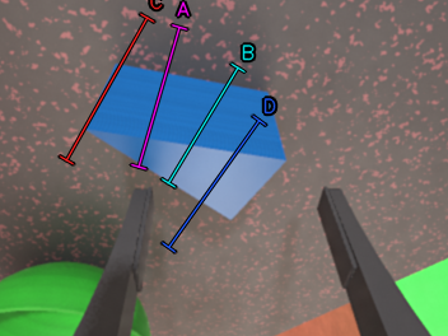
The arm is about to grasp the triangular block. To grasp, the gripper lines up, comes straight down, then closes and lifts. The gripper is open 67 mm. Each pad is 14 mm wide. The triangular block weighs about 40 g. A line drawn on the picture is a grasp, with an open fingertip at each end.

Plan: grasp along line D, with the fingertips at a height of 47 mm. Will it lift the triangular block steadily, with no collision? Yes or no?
No
